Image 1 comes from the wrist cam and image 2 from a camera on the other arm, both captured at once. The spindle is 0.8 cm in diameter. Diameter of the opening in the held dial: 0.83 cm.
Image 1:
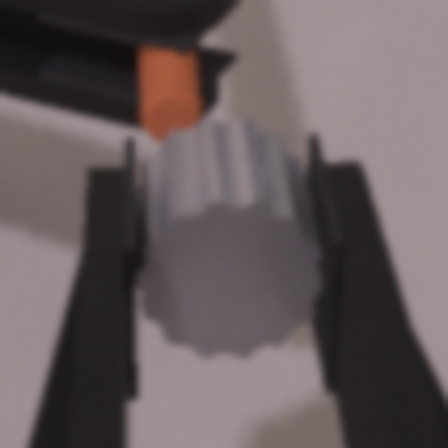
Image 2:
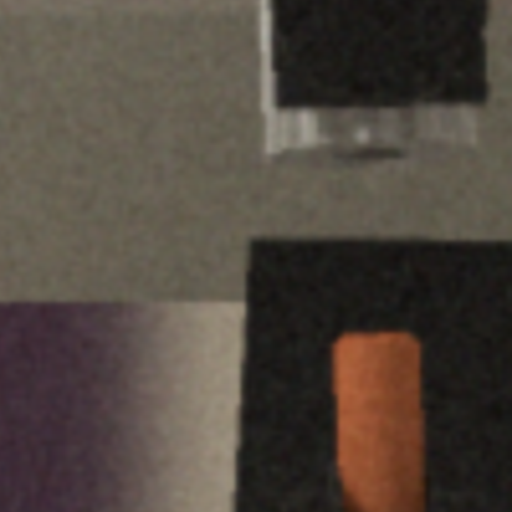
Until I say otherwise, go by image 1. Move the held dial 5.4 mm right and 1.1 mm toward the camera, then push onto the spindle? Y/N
No. That move goes the wrong way. Move the held dial 5.4 mm left and 1.1 mm toward the camera. Then guide it straight on.
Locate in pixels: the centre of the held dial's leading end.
[220, 194]
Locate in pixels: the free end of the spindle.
[171, 120]
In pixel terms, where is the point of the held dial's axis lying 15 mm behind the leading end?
[228, 261]
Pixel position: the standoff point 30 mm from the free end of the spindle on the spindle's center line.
[179, 243]
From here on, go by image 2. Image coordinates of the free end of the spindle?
[376, 335]
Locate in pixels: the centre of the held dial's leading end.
[369, 155]
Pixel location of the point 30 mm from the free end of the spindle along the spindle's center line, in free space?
[362, 26]
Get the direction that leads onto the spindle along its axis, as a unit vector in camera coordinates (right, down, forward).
[0.04, 1.00, -0.06]
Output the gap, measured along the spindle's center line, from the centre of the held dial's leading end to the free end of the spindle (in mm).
18.1 mm
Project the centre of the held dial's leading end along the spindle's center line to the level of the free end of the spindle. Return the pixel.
[377, 337]
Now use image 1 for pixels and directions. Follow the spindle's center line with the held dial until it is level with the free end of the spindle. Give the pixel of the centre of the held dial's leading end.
[212, 124]
